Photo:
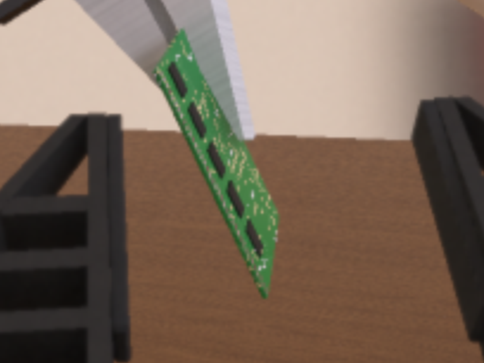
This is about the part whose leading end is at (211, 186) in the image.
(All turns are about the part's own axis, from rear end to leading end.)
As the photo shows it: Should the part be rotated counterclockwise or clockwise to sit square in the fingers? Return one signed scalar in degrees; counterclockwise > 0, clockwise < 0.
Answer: 8.0

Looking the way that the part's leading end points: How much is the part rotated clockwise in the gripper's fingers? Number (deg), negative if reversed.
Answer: -8.0

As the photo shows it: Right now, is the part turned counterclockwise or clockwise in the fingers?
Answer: Clockwise

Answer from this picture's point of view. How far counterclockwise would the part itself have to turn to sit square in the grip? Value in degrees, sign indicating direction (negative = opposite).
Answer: 8.0

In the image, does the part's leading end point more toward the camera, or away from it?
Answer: Toward
